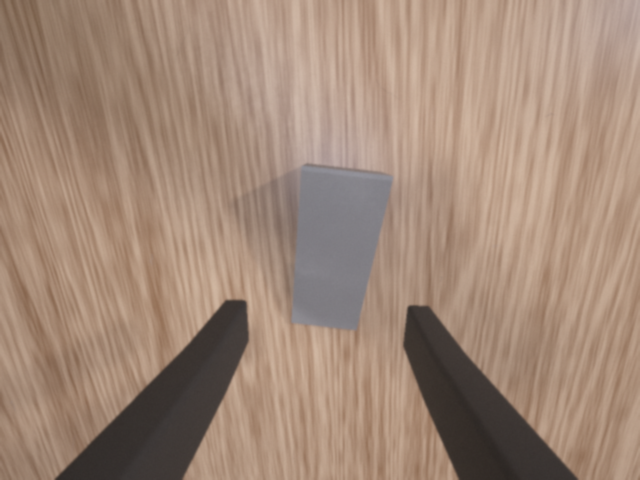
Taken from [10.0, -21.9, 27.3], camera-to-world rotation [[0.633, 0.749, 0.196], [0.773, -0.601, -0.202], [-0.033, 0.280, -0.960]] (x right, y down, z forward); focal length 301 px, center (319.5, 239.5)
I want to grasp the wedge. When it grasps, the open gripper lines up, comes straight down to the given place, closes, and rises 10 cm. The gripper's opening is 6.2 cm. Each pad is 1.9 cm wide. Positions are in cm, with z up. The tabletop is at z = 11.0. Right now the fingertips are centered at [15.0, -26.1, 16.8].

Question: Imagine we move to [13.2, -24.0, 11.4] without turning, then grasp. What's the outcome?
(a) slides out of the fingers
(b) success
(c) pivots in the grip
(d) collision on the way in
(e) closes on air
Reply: b

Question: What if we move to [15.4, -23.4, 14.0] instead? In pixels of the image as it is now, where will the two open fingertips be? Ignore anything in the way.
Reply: [310, 263] and [443, 267]
